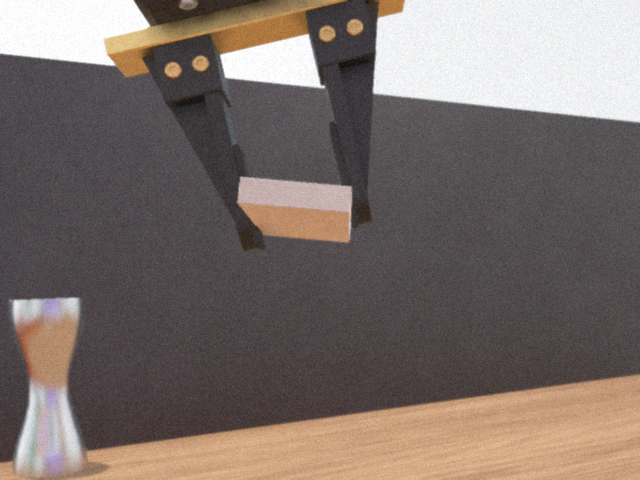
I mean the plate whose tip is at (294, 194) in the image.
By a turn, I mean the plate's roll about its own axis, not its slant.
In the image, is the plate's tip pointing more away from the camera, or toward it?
toward
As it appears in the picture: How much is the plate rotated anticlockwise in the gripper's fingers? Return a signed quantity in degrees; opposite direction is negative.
-18
